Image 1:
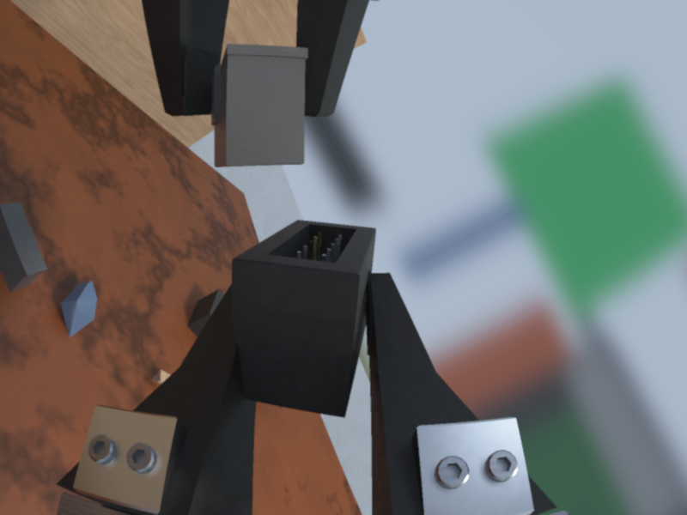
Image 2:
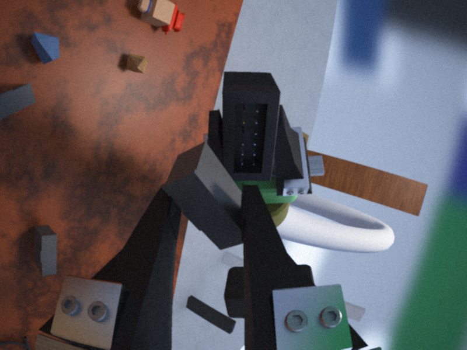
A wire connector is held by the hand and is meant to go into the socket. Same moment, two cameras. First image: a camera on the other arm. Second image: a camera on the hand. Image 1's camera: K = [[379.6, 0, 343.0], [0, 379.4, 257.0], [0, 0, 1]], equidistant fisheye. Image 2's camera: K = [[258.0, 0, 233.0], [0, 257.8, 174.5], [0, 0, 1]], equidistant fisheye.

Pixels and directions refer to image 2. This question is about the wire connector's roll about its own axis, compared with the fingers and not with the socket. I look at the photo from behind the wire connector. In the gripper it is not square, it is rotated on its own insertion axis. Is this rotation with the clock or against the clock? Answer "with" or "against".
against
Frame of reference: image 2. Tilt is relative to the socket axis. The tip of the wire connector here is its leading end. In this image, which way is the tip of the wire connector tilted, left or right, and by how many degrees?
Right, 4 degrees
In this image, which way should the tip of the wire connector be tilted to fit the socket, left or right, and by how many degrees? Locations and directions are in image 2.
Left, 4 degrees
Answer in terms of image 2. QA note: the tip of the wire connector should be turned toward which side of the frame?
Left
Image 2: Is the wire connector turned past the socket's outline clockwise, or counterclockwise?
counterclockwise
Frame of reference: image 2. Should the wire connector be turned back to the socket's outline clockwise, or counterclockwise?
clockwise
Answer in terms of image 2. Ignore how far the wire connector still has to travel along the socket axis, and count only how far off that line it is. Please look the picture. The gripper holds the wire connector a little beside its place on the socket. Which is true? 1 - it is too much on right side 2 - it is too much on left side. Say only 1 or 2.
2
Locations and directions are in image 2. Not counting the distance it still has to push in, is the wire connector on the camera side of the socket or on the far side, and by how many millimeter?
On the far side, 10.0 mm.
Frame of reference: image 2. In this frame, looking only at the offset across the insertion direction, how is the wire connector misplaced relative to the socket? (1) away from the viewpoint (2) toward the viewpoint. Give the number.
1
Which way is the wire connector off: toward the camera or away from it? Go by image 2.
Away from the camera, 10.0 mm.
